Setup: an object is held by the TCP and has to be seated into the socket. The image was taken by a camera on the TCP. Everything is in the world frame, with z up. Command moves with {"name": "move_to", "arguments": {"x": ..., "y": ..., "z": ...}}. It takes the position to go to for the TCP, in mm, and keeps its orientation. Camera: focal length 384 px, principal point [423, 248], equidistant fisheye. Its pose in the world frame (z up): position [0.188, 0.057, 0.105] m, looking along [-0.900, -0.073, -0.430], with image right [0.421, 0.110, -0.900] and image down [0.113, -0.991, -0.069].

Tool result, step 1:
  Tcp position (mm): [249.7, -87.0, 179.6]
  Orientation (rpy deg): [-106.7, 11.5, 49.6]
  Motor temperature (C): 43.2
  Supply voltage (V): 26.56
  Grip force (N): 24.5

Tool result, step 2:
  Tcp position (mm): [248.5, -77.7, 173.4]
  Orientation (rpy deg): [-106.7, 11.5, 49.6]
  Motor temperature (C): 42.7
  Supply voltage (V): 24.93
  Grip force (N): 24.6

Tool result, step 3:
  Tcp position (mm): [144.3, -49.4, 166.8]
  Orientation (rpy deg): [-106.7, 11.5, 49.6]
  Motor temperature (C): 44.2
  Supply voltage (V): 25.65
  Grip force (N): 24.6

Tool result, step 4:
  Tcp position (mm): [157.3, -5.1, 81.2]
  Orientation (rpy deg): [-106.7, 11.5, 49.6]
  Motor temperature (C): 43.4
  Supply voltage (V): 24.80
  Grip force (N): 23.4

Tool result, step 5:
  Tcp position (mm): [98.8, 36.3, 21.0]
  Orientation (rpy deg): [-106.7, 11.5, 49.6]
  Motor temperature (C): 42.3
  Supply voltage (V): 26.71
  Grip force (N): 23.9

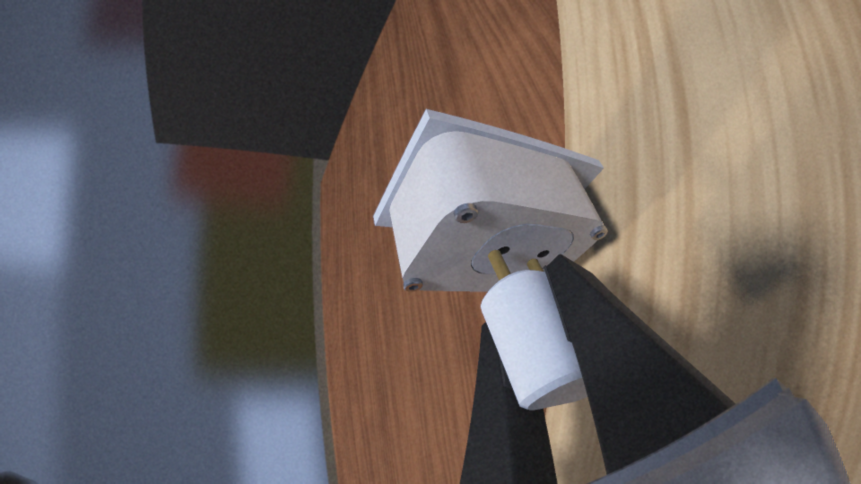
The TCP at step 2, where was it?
[248.5, -77.7, 173.4]
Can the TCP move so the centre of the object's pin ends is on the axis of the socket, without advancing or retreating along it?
{"name": "move_to", "arguments": {"x": 98.8, "y": 36.3, "z": 15.1}}
